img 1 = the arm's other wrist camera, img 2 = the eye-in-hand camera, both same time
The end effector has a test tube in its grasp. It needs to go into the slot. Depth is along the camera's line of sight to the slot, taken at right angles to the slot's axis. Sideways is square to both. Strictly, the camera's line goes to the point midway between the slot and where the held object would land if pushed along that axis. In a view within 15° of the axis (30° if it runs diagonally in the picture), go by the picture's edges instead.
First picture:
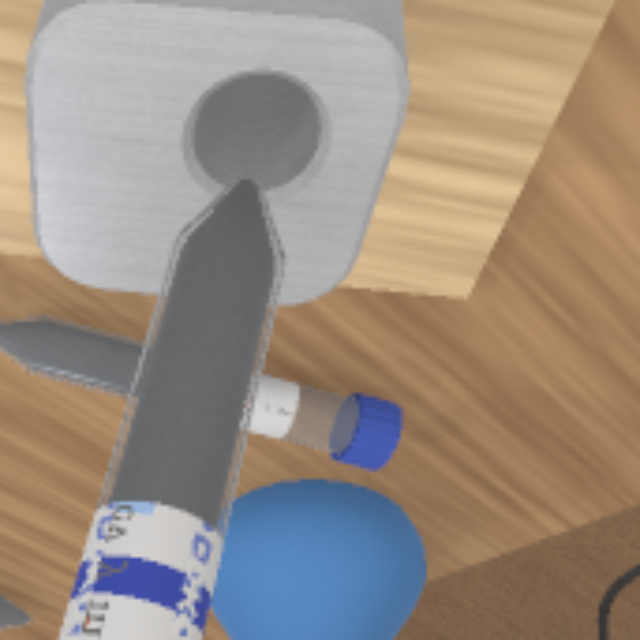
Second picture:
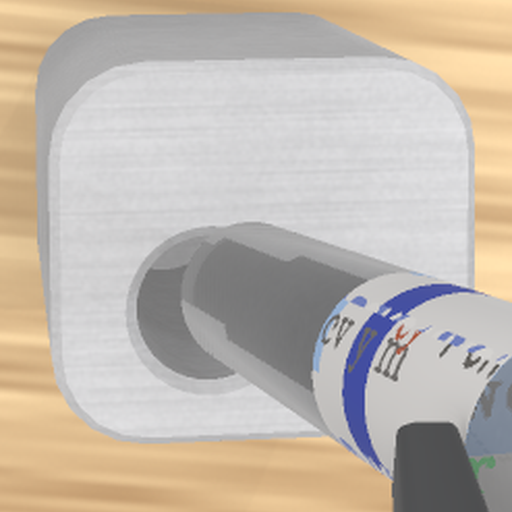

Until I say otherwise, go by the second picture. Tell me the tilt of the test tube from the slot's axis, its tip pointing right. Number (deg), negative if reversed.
-10
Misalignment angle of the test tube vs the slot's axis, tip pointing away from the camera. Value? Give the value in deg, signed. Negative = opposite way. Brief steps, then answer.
Tip at [215, 276]
50 mm back along its center line: [384, 360]
If it were straight, that would be at [307, 448]
The difference has a component of 37.4 px toward the camera
At about 12.09 px/mm, that's 37.4 / 12.09 = 3.1 mm
Its rear end leans asin(3.1 / 50) = 4° that way, so its tip points away from the camera
=> 4
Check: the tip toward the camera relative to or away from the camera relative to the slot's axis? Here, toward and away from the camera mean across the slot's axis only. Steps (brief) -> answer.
The second picture: tip at [215, 276], slot at [211, 311]
The first picture: tip at [247, 183], slot at [255, 143]
Let g be the gap along the axis, d the offset away from the second picture's camera, and s the offset to the right in the second picture
s ≈ 2.2 mm
In the second picture it looks -3.1 mm out along the axis: 0.32 g + 0.95 d - 0.02 s = -3.1
In the first picture it looks 5.0 mm out along the axis: 0.56 g - 0.78 d + 0.28 s = 5.0
Solving: g = 2.3 mm, d = -4.0 mm
=> toward
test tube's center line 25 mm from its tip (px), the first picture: [210, 330]
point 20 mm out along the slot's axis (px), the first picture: [249, 244]
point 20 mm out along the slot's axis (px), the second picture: [239, 369]
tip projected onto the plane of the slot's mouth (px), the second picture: [212, 271]
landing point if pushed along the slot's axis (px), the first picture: [248, 173]
